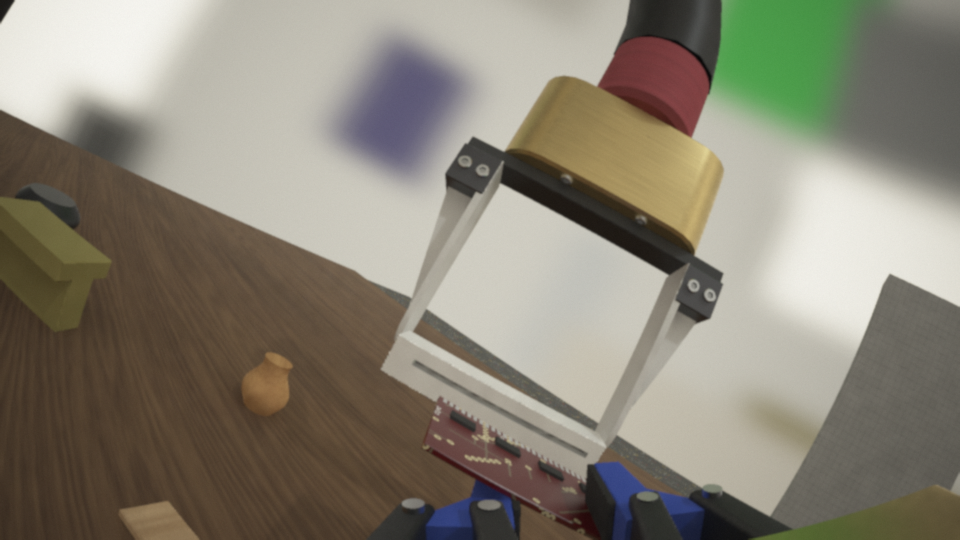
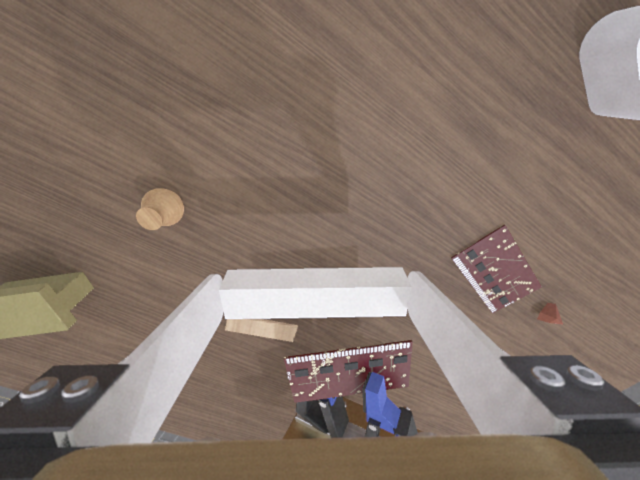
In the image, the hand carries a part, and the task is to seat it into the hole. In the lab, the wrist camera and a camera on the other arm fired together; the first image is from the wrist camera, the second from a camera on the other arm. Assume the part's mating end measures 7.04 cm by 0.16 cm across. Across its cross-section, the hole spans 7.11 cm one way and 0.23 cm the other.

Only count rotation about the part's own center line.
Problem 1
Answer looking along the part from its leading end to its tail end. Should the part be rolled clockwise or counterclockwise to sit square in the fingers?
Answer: clockwise
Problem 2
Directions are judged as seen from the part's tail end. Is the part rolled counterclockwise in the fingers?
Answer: no
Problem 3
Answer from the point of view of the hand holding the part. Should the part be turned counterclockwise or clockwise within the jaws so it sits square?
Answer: counterclockwise
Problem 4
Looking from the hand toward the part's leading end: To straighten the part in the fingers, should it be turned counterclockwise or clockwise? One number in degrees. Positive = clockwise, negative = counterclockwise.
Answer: -32
